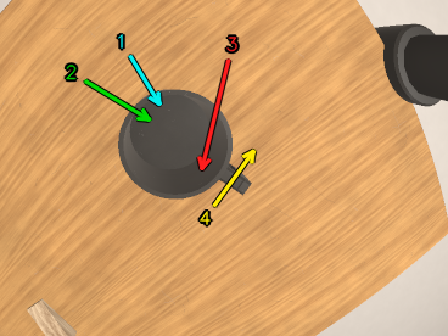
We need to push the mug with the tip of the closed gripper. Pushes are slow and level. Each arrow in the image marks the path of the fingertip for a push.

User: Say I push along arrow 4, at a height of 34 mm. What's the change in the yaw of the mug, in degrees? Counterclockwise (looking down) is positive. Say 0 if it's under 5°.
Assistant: 34
